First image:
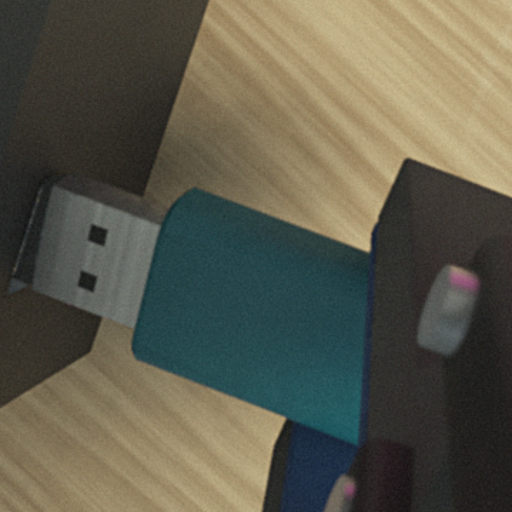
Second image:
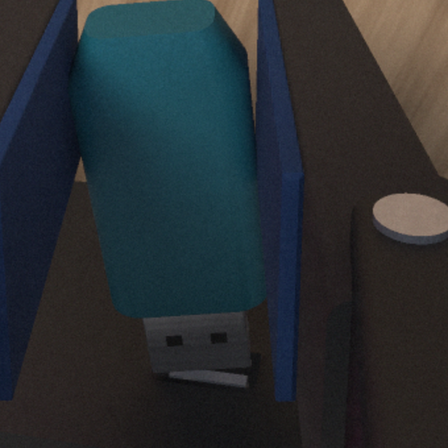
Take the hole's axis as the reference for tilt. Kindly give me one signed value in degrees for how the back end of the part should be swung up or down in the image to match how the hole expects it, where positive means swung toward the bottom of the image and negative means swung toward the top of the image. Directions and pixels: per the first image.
+2°

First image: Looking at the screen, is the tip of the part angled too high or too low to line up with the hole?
Too low

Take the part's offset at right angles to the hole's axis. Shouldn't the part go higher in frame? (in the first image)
No

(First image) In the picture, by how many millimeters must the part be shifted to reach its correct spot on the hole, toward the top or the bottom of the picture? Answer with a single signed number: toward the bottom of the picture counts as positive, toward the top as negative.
+1 mm

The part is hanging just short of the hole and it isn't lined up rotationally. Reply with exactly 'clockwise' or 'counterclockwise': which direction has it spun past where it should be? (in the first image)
counterclockwise
